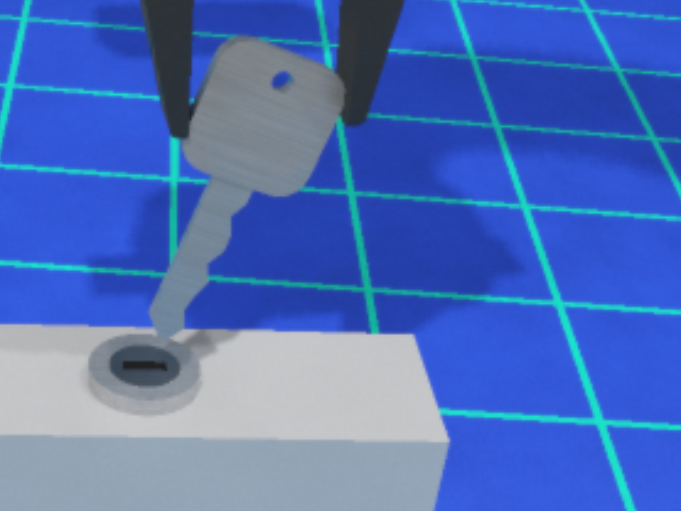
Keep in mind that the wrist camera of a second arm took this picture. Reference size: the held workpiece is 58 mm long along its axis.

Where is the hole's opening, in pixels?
(144, 365)
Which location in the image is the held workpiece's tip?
(162, 334)
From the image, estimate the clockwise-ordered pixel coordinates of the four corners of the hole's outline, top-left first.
(122, 361), (165, 362), (166, 370), (123, 369)
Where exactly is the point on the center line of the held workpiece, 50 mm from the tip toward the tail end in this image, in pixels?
(273, 93)
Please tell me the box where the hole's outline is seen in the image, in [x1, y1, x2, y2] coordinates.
[122, 361, 166, 370]
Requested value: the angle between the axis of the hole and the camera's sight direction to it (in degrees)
54.2 degrees
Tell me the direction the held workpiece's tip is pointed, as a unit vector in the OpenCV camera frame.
[-0.41, 0.85, 0.34]
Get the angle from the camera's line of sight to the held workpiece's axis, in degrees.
69.1 degrees
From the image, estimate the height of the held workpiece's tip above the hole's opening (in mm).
11.4 mm
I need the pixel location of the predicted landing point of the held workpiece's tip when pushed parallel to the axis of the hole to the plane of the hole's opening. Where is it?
(157, 383)
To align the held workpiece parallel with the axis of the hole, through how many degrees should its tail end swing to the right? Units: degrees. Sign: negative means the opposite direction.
-18.3
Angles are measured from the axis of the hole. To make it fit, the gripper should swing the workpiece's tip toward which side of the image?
Right
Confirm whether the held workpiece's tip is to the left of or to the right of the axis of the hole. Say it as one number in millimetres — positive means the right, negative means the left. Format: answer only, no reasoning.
2.8
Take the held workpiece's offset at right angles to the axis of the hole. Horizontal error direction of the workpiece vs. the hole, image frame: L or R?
R
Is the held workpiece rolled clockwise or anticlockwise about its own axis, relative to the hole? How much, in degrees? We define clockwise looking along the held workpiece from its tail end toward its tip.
anticlockwise, 5.8 degrees
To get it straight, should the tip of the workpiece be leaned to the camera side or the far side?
Lean it 12.4° to the far side.
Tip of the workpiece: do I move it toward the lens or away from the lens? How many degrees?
Away from the lens, 12.4°
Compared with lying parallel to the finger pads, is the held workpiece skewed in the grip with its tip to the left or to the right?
left
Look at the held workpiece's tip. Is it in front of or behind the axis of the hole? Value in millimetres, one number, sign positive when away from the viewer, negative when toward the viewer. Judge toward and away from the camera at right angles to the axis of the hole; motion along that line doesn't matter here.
-5.2
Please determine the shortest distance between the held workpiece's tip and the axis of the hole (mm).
5.9 mm
